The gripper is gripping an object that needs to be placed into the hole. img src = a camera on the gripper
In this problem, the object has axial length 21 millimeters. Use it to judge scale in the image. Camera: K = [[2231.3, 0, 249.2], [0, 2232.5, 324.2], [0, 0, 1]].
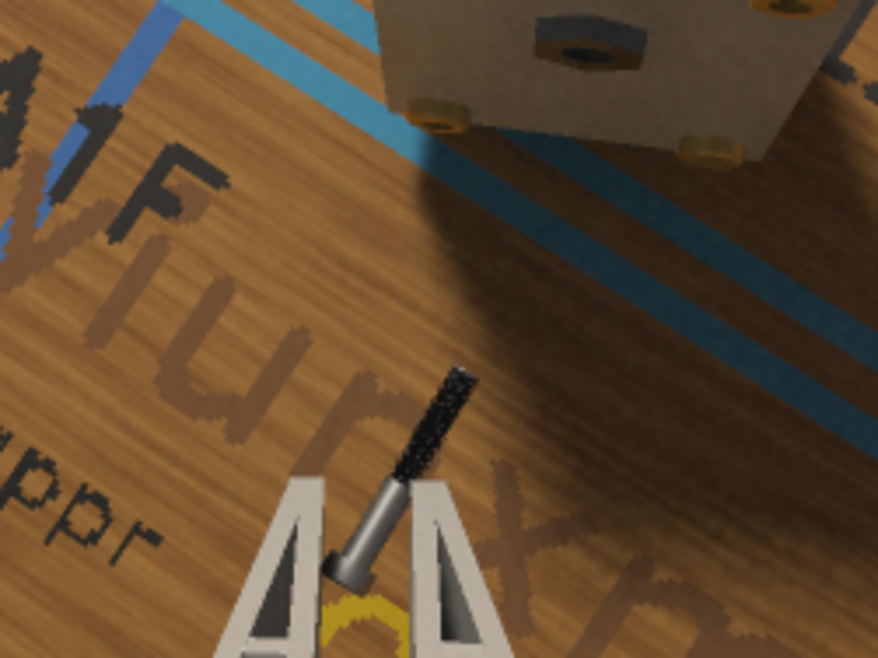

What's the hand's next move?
Swing the object's back end 22° right, pivoting on its tip. Move the object 6.5 mm right and 3.8 mm closer to the camera. Then slide it straight in.
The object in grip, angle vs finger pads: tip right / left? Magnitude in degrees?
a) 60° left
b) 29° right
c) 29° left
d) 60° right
b
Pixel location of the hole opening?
[587, 55]
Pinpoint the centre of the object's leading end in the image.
[466, 372]
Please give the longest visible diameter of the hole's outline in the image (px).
53 px
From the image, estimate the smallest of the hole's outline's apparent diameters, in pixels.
14 px
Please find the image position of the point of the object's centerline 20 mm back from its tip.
[349, 571]
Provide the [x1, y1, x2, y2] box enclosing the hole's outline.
[561, 48, 614, 63]
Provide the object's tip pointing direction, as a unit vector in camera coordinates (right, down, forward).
[0.51, -0.86, 0.07]
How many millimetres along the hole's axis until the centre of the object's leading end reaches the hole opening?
28.2 mm
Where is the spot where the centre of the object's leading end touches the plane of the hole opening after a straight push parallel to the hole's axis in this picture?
[512, 57]
